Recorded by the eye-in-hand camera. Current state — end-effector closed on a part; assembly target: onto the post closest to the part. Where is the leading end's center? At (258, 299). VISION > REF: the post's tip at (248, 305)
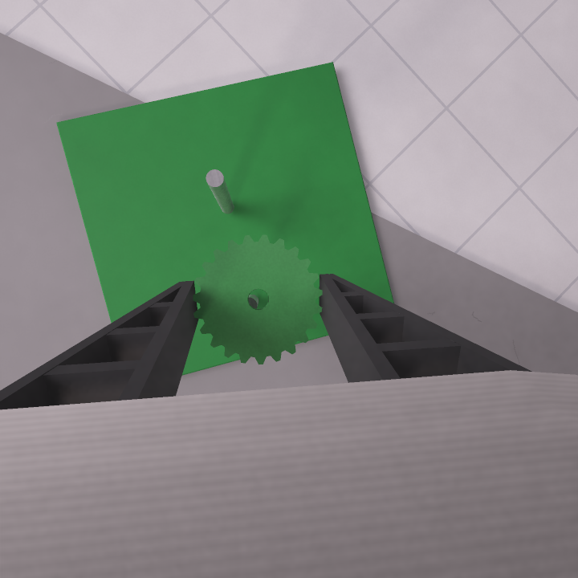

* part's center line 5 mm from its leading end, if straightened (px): (258, 299)
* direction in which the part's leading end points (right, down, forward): [-0.08, 0.01, 1.00]
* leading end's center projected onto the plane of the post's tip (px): (258, 298)
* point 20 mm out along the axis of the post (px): (246, 309)
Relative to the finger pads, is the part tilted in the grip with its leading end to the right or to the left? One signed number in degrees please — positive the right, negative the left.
0.0
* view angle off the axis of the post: 3.7°
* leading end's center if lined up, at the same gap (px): (247, 307)
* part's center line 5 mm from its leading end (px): (258, 299)
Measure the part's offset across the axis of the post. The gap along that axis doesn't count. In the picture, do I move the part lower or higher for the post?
Move it lower in the picture.
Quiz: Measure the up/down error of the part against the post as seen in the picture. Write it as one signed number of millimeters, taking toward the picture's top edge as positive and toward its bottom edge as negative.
+2.7 mm
